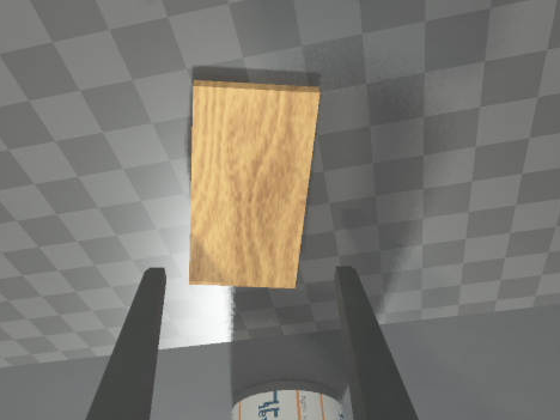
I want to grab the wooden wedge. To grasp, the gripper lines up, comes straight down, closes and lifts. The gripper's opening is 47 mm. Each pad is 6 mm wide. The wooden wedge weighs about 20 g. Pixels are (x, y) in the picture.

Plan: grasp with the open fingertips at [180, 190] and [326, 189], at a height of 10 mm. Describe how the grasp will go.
It's held firmly, and lifts cleanly.
